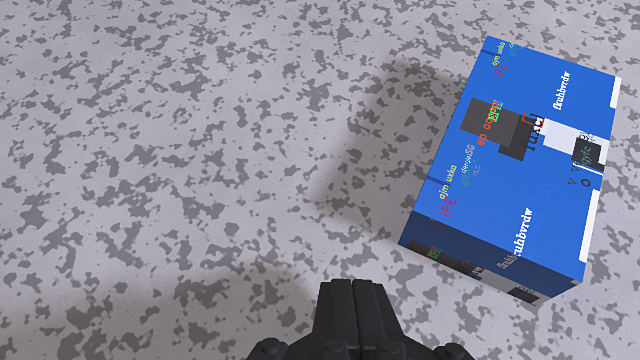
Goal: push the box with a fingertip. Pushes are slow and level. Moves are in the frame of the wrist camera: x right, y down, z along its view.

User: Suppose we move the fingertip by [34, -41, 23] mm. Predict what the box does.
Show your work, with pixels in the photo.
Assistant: The push goes from [350, 313] to [434, 189].
In the photo, it goes mostly up.
The center of mass is at [509, 160]. Projected to the push's height, it's at [513, 156].
The push's line passes left of the center of mass.
Pushing up, left of the center of mass, turns it clockwise.
Answer: It slides, and turns clockwise by about 10° (seen from above).

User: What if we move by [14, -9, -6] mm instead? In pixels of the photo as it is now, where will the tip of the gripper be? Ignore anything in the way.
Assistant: [396, 291]
